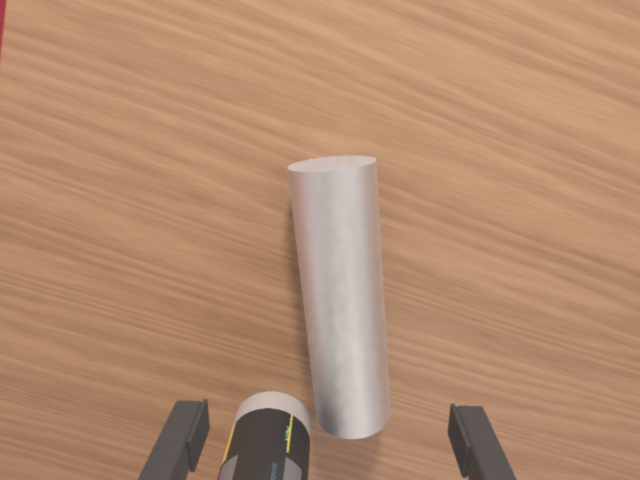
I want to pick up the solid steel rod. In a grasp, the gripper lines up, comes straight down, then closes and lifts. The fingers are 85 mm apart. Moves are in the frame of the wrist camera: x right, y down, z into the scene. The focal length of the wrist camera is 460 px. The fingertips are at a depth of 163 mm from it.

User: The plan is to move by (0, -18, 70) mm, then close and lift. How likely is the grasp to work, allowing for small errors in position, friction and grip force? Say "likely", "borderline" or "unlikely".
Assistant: borderline

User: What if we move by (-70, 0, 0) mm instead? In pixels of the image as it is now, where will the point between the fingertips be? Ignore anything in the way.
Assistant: (132, 415)

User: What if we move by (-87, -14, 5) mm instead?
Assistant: (89, 372)
